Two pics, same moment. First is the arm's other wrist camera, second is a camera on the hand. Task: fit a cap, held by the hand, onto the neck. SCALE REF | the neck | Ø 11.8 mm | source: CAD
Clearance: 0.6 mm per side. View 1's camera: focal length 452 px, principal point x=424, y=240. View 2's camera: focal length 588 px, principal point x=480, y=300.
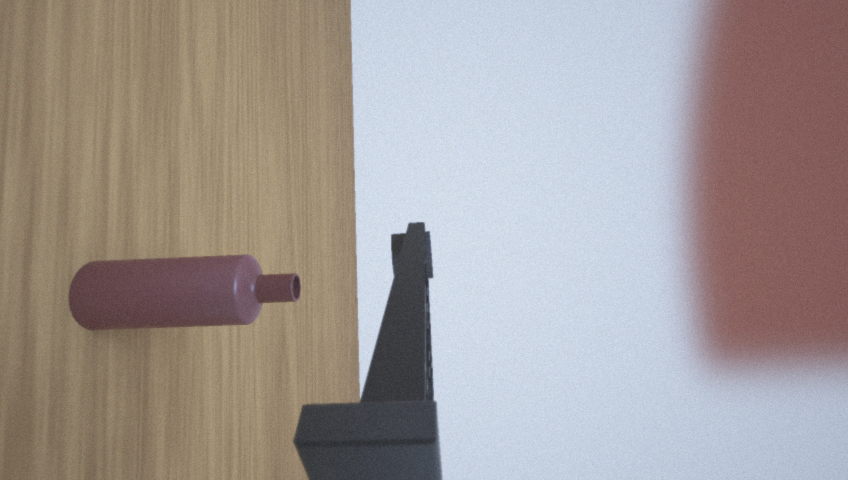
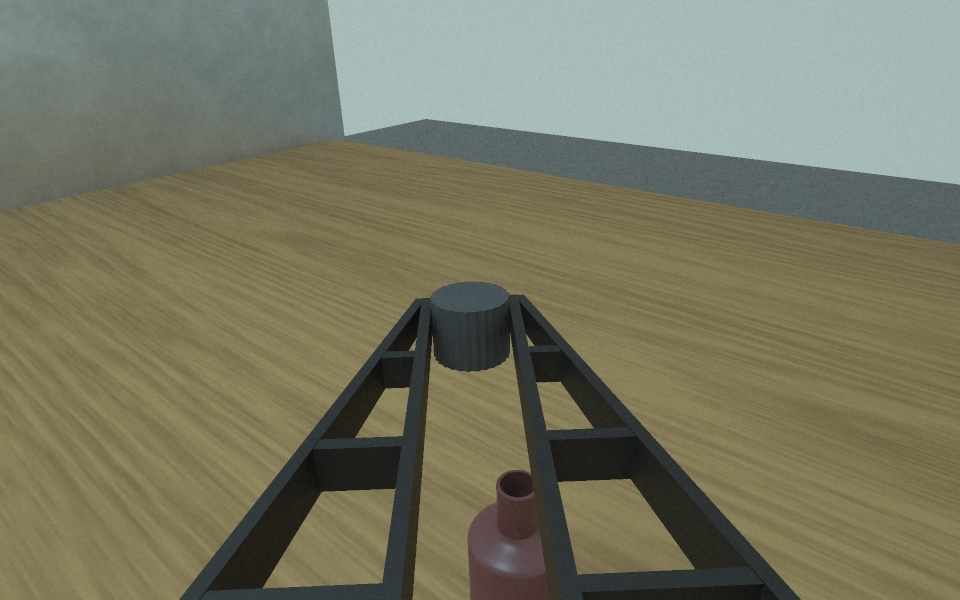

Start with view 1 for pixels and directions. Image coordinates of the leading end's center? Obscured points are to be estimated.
x=393, y=257
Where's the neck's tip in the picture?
x=296, y=287
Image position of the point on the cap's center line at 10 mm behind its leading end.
x=418, y=255
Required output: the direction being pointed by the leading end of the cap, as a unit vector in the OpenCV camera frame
[-1.00, 0.08, 0.00]
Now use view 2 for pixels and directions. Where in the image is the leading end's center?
x=472, y=352
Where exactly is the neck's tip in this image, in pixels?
x=517, y=484
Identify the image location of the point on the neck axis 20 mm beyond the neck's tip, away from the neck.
x=517, y=425
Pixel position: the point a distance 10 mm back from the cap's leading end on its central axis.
x=470, y=315
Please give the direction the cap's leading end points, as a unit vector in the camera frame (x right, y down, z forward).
[0.03, 0.92, 0.40]
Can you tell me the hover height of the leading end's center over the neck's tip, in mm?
41
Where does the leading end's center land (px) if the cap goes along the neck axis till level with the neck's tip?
x=476, y=478
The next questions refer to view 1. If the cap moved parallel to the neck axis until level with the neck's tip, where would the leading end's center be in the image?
x=291, y=261
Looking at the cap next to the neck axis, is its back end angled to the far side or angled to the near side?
Far side
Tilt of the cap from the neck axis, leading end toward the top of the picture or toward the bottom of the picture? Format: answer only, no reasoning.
Down
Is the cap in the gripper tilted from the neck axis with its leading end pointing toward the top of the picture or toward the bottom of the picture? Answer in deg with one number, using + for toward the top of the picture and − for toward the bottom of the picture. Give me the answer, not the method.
-2
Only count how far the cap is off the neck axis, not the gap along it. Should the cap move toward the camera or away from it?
away
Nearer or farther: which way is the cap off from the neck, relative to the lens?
Nearer
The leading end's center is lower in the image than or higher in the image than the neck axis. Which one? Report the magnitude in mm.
10 mm higher
